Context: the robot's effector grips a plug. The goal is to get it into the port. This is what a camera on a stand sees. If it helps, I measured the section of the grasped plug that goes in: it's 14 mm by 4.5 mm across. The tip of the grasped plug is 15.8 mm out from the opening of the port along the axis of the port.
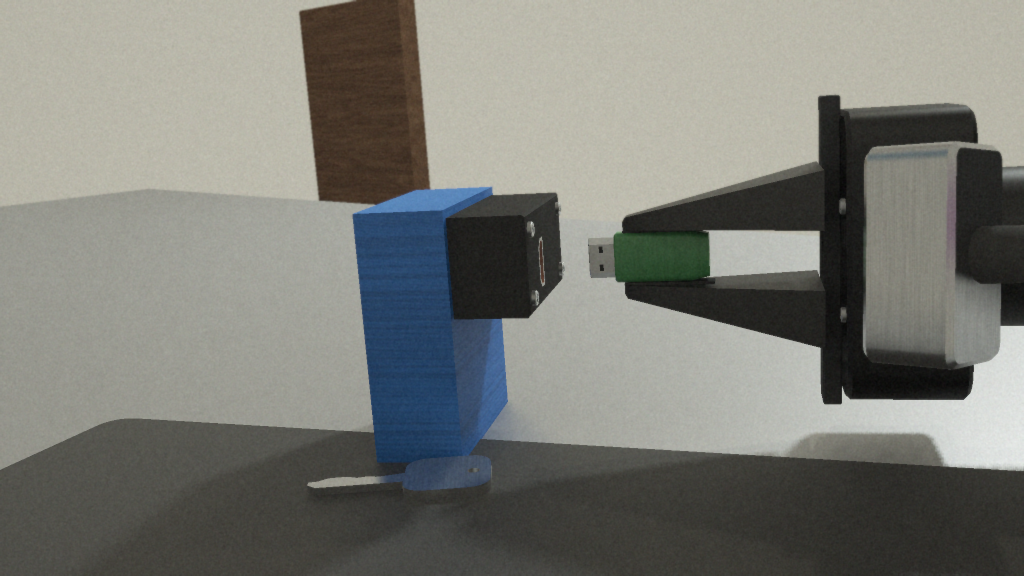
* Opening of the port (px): (541, 262)
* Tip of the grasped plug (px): (589, 258)
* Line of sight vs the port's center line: 79°
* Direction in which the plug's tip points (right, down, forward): [-0.98, 0.03, 0.21]
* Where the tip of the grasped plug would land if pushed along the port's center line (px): (544, 259)
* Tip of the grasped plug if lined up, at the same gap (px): (587, 260)

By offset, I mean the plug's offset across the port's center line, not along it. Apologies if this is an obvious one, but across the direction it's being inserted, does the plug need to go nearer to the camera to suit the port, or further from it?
nearer

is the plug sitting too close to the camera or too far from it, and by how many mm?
too far from the camera, 6.4 mm

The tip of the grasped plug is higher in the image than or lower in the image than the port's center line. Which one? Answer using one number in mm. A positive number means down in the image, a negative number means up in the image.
-0.9

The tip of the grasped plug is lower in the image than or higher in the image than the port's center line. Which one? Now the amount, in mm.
0.9 mm higher

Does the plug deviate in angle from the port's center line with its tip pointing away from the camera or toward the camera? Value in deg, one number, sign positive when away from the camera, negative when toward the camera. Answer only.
0
